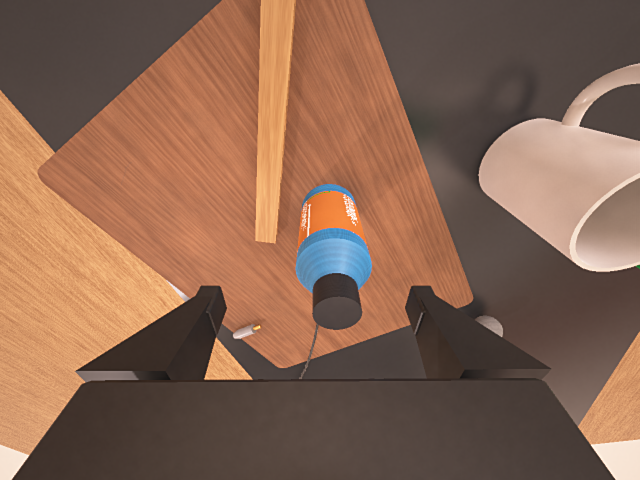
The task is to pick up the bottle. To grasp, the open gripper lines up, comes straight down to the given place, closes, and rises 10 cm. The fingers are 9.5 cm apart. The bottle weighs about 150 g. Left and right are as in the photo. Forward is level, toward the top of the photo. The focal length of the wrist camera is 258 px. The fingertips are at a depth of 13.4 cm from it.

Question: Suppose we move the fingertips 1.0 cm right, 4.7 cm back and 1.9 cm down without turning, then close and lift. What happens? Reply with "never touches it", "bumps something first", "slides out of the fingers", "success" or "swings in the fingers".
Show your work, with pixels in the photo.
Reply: Open fingertips: [262, 325] and [401, 324]
Their height above the table: 10.8 cm
Way in: clear.
Between the pads: nothing. They close 1.0 cm to the side of it.
Answer: never touches it

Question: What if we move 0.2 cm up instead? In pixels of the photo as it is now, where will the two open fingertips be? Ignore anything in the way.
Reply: [223, 300] and [408, 299]

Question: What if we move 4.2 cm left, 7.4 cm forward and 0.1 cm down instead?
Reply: [64, 150] and [330, 152]
